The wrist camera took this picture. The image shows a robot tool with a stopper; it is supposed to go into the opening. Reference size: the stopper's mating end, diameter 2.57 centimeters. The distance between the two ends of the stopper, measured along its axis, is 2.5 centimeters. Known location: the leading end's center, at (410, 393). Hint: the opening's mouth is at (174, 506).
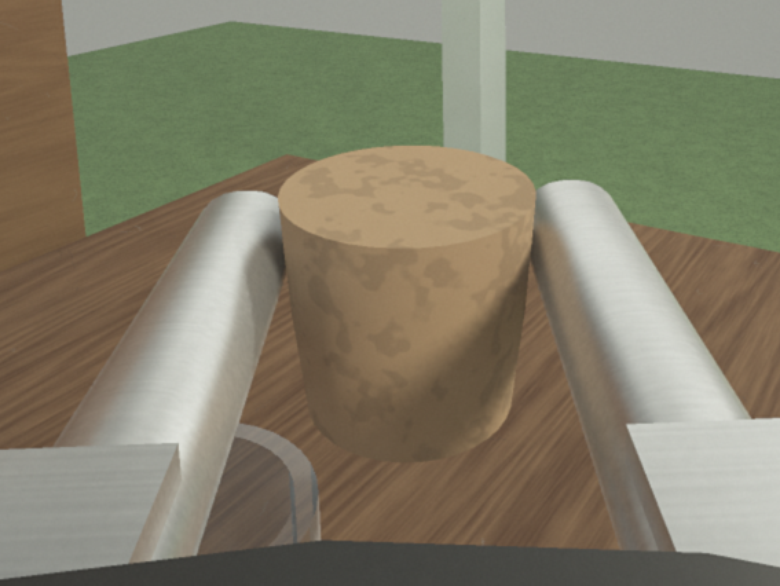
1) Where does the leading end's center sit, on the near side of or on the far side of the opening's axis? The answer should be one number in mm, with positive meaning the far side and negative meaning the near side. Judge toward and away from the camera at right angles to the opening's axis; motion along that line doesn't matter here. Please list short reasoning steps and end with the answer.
Leading end at (410, 393), opening at (174, 506)
Gap along the axis ≈ 9.9 mm
Pushed straight in, it lands at (412, 470)
Its miss has a component of 2.8 px to the far side
Scale that way ≈ 5.83 px/mm
Offset = 2.8 / 5.83 = 0.5 mm
So: 0.5
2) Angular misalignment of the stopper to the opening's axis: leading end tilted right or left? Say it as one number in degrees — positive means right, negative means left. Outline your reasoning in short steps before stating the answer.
Leading end at (410, 393)
20 mm back along its center line: (408, 231)
If it were straight, that would be at (405, 227)
The difference has a component of 1.0 px right
At about 9.18 px/mm, that's 1.0 / 9.18 = 0.1 mm
Its rear end leans asin(0.1 / 20) = 0° that way
So: 0
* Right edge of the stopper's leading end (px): (507, 382)
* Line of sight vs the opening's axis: 54°
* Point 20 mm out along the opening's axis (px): (159, 340)
